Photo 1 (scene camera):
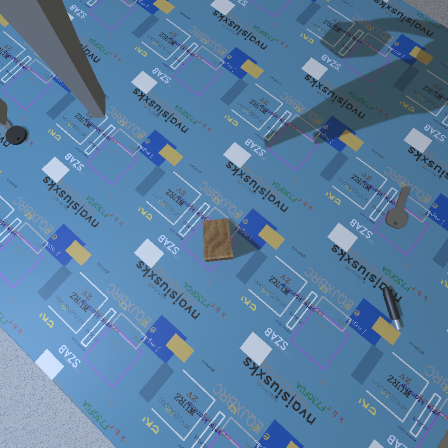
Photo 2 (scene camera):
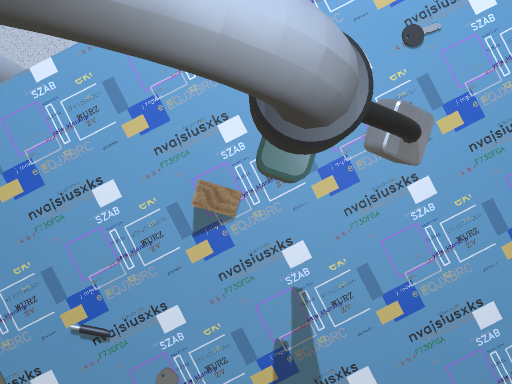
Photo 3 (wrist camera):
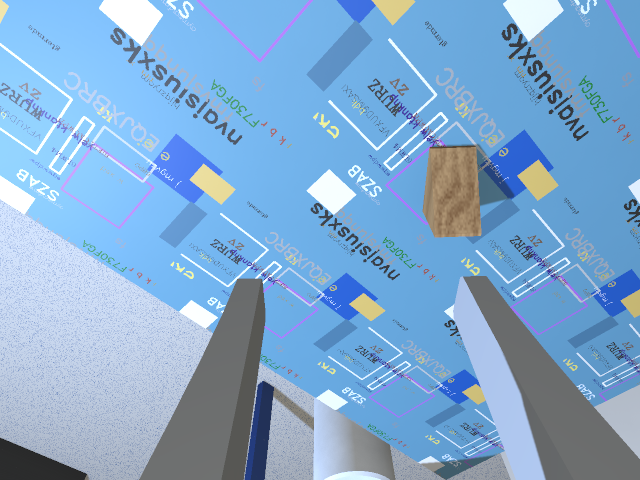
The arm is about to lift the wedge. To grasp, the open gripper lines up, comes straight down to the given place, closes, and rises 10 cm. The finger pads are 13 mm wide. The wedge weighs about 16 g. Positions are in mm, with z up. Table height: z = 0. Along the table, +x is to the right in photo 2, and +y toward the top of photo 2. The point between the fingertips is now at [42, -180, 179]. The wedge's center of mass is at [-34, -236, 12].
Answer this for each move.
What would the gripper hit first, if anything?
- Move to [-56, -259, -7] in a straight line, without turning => The wedge
